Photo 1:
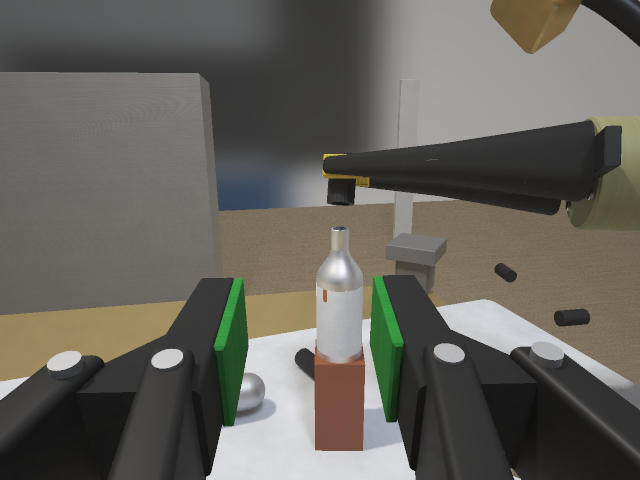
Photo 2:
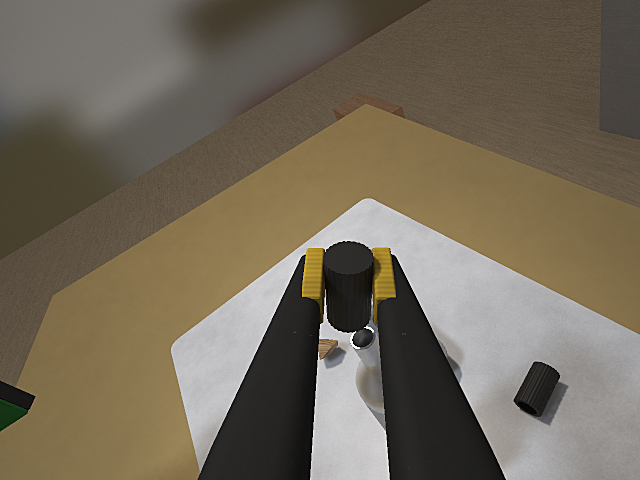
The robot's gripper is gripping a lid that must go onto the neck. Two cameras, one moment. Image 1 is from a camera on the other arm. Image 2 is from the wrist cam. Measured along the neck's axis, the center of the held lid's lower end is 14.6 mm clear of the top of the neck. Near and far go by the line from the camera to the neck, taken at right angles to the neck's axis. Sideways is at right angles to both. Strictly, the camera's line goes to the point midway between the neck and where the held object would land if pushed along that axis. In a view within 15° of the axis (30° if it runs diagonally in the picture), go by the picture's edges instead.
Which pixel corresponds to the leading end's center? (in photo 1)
(340, 203)
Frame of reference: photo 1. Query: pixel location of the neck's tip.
(340, 228)
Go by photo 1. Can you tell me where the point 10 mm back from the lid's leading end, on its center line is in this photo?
(341, 186)
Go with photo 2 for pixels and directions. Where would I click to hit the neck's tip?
(362, 337)
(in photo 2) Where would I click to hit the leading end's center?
(348, 315)
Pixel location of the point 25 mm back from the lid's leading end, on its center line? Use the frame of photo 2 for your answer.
(348, 263)
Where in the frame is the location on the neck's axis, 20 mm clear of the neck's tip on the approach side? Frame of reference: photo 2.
(342, 305)
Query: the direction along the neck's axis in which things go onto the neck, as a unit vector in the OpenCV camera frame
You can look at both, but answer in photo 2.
[0.41, 0.71, 0.57]
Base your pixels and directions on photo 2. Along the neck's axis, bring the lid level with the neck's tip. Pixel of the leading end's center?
(362, 337)
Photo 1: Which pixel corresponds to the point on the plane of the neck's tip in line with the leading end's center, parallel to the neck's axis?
(340, 228)
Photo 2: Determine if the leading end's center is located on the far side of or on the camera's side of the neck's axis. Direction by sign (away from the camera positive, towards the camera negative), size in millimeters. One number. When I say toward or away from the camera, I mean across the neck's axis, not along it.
0
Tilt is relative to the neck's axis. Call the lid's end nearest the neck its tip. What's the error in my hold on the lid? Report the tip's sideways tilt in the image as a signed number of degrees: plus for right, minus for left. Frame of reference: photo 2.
-20°
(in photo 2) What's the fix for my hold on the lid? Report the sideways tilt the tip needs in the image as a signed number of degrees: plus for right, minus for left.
20°
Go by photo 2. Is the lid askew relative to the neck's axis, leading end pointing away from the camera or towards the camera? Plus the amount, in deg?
away, 8°
